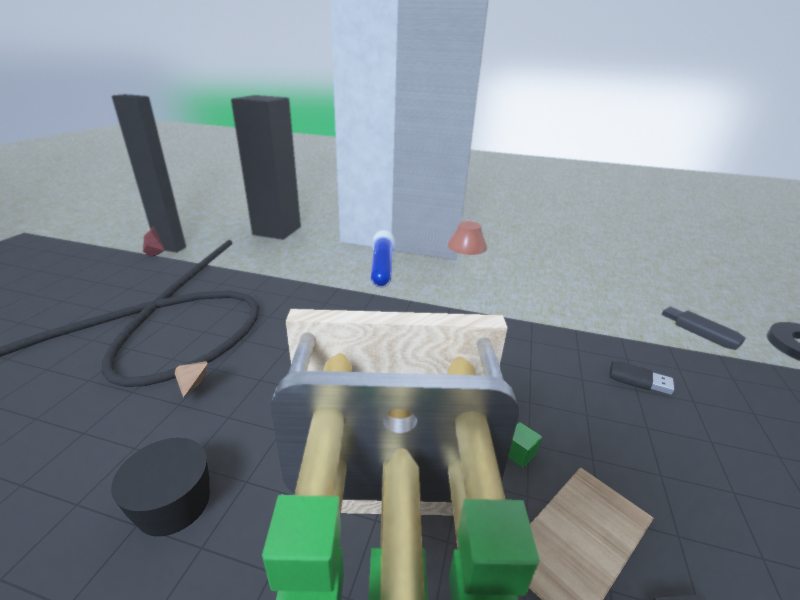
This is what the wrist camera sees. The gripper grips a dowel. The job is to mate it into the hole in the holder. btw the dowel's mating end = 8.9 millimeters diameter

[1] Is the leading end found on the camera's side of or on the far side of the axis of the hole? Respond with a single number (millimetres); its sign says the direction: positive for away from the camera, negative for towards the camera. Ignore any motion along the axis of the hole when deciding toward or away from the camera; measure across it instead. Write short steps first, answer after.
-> Leading end at [401, 452], hole at [400, 421]
Gap along the axis ≈ 6.7 mm
Pushed straight in, it lands at [401, 433]
Its miss has a component of 12.5 px away from the camera
Scale that way ≈ 2.47 px/mm
Offset = 12.5 / 2.47 = 5.1 mm
So: 5.1
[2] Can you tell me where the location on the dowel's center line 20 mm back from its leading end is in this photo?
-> [402, 524]
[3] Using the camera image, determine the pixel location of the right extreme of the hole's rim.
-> [416, 421]
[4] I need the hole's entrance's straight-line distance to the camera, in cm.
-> 12.2 cm
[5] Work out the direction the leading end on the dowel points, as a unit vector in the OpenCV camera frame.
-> [0.00, -0.53, 0.85]
